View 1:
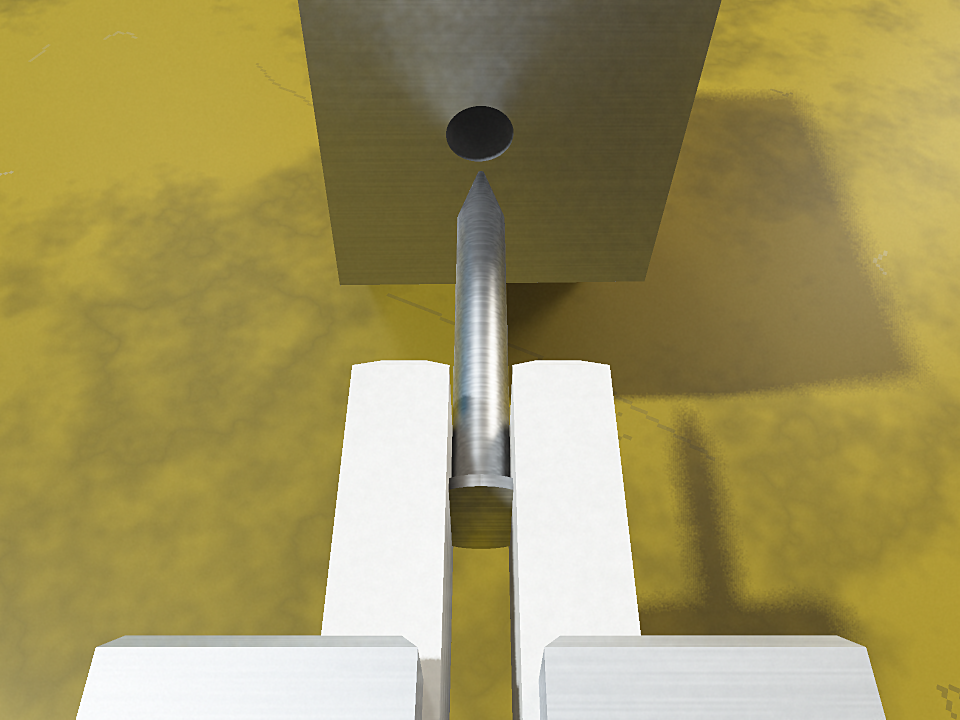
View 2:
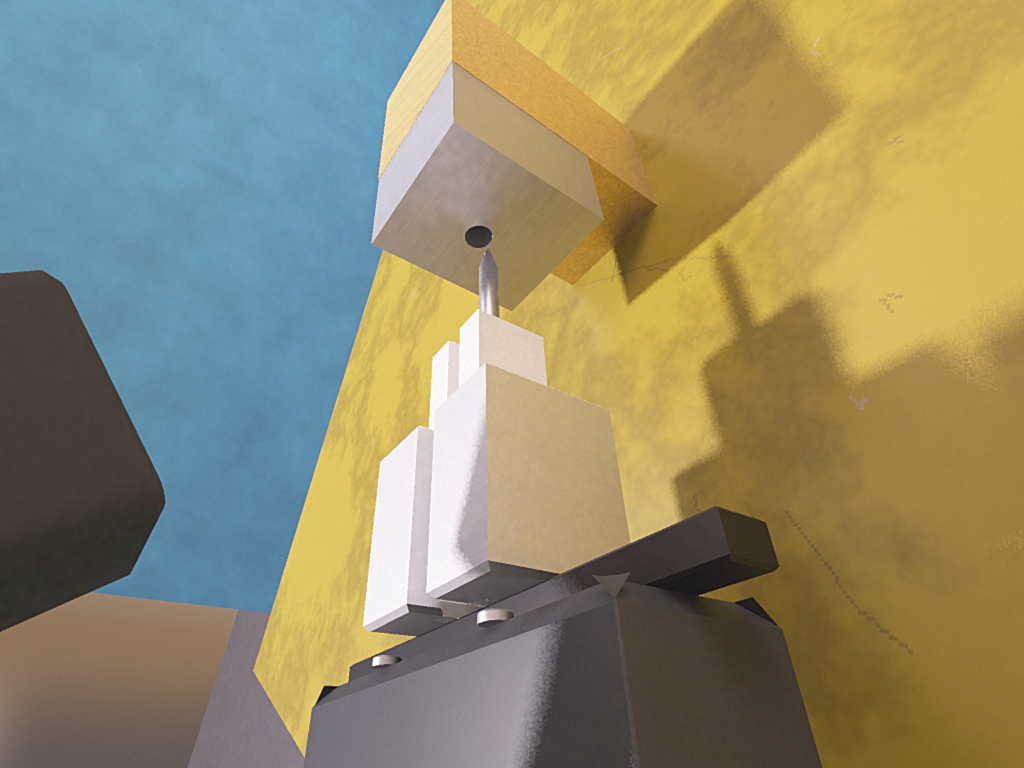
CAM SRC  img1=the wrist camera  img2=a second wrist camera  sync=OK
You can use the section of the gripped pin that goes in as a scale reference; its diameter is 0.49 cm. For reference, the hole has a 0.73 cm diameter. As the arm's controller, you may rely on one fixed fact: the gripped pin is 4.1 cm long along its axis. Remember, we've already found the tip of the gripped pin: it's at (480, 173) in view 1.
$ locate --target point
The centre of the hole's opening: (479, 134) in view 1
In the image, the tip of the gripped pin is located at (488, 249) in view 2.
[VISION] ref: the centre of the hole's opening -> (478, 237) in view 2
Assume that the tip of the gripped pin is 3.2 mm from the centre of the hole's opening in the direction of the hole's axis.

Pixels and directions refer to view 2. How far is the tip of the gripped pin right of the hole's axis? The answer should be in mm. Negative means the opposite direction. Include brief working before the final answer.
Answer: Tip at (488, 249), hole at (478, 237)
Gap along the axis ≈ 3.2 mm
Pushed straight in, it lands at (487, 241)
Its miss has a component of 8.5 px right
Scale that way ≈ 3.82 px/mm
Offset = 8.5 / 3.82 = 2.2 mm
Final answer: 2.2

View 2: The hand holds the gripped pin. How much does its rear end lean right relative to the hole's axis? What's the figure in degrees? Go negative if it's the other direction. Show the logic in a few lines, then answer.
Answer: Tip at (488, 249)
20 mm back along its center line: (489, 306)
If it were straight, that would be at (491, 304)
The difference has a component of 2.7 px left
At about 4.18 px/mm, that's 2.7 / 4.18 = 0.6 mm
Its rear end leans asin(0.6 / 20) = 2° that way, so its tip points right
Final answer: -2

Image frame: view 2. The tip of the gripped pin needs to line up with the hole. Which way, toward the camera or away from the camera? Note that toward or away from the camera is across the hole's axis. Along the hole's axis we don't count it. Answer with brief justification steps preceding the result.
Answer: View 2: tip at (488, 249), hole at (478, 237)
View 1: tip at (480, 173), hole at (479, 134)
Let g be the gap along the axis, d the offset away from view 2's camera, and s the offset to the right in view 2
s ≈ 2.2 mm
In view 2 it looks 3.2 mm out along the axis: 0.62 g + 0.78 d - 0.01 s = 3.2
In view 1 it looks -0.2 mm across the axis (right is positive): -0.85 d + 0.53 s = -0.2
Solving: g = 3.2 mm, d = 1.6 mm
Final answer: Toward

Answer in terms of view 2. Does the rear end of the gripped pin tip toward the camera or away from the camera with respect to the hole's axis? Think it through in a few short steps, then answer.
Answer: If it were straight, the gripped pin would be seen about 40° from end-on
It's seen about 42° from end-on
Its rear end leans 42 - 40 = 2° away from the camera, so its tip points toward the camera
Final answer: Away
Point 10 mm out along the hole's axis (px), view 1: (484, 197)
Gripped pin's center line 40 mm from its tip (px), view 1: (480, 504)
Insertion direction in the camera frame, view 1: [-0.05, -0.80, 0.60]
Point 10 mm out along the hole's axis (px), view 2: (480, 262)
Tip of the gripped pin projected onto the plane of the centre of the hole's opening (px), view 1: (479, 154)
